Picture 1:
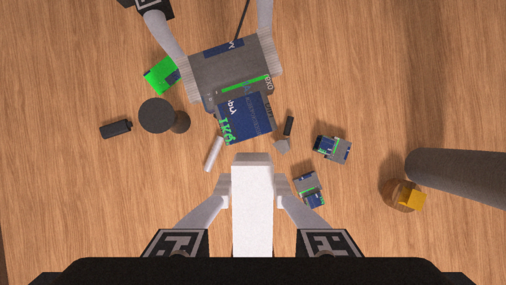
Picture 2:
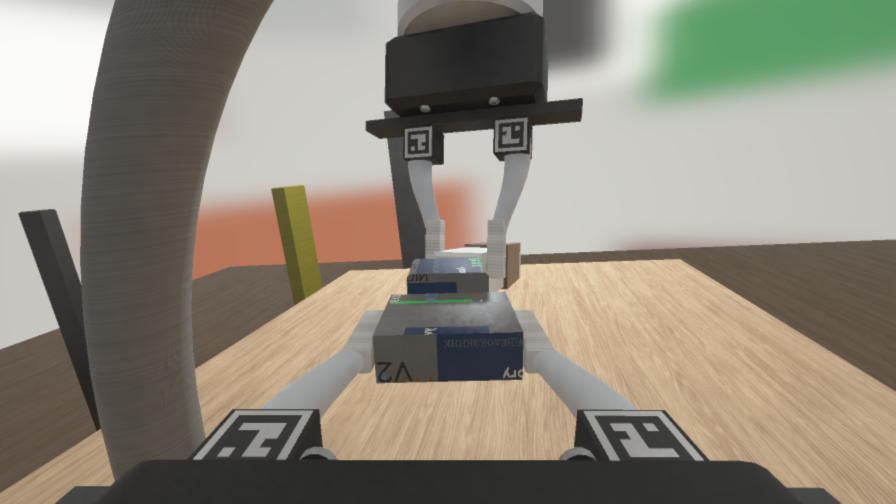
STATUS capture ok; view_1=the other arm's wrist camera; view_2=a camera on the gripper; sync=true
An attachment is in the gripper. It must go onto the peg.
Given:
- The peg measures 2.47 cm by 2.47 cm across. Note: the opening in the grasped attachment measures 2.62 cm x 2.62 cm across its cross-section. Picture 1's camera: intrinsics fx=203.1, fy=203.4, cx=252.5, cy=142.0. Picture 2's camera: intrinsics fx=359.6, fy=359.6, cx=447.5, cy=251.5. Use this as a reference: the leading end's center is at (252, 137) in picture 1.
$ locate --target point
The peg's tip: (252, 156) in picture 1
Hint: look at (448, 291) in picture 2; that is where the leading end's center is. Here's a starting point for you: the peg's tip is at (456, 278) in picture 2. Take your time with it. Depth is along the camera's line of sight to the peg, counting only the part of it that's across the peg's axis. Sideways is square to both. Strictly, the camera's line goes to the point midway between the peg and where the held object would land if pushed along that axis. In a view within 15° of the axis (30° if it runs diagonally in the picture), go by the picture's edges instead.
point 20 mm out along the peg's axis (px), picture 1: (252, 124)
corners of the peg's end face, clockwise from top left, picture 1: (237, 152), (267, 152), (270, 161), (234, 161)
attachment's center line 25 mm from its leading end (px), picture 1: (240, 100)
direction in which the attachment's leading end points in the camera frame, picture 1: [0.31, 0.95, 0.02]
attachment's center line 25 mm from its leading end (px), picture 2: (448, 313)
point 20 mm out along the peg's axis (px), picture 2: (442, 283)
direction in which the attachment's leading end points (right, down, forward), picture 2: [0.00, -0.23, 0.97]
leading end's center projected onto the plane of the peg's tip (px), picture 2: (456, 288)
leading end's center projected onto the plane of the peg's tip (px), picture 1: (252, 154)
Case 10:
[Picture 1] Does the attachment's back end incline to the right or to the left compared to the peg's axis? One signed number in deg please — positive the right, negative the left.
-18
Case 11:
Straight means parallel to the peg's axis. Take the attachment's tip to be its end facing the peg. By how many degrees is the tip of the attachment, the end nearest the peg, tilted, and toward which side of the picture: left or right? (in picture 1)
18° to the right
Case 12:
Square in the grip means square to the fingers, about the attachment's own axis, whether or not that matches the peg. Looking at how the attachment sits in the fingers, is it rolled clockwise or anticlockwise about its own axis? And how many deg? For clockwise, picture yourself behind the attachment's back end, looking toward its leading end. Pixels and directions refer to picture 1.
2° anticlockwise
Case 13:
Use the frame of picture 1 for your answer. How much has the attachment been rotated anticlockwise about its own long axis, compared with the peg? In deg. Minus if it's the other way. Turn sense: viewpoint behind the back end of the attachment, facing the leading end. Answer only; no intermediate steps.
0
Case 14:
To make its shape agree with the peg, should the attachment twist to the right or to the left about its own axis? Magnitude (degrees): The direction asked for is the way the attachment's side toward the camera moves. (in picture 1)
0°
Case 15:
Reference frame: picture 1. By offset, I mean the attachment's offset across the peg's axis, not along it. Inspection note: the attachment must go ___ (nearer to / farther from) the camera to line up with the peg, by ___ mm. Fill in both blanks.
Nearer to, 5 mm
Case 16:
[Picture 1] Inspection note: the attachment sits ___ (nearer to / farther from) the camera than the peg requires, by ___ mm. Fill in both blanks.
Farther from, 5 mm
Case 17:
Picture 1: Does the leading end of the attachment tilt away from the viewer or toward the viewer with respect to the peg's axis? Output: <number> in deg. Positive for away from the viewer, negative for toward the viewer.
-11
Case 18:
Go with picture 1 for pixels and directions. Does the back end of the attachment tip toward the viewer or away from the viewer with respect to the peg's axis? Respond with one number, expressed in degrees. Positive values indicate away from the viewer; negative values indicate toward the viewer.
+11
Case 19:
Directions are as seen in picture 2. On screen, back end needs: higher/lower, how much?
Higher, 17°
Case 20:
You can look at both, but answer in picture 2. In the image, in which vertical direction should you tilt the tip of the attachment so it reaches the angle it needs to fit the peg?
Down
